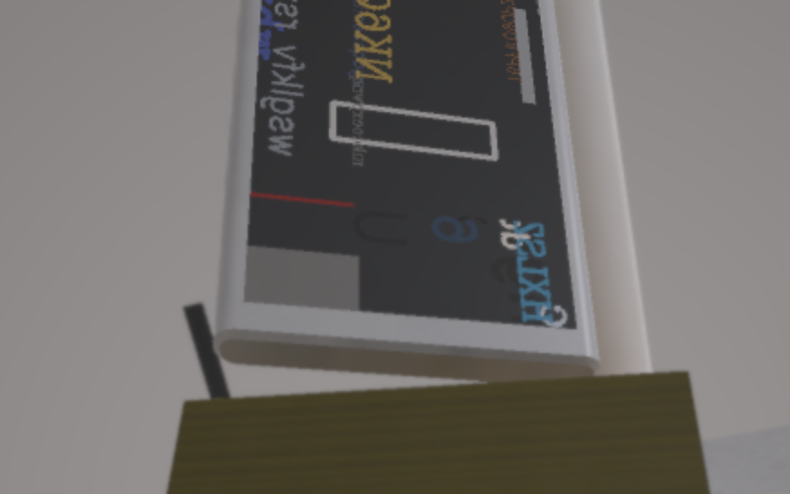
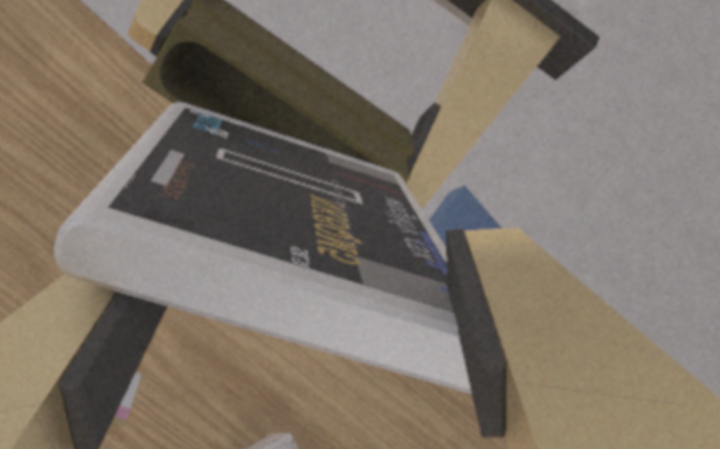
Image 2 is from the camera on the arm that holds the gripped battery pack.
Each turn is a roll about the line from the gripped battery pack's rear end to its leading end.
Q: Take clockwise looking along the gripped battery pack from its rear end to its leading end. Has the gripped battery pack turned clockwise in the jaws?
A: yes

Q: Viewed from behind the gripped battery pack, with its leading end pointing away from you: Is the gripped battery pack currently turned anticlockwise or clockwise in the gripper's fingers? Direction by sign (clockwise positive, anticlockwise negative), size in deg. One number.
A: 23
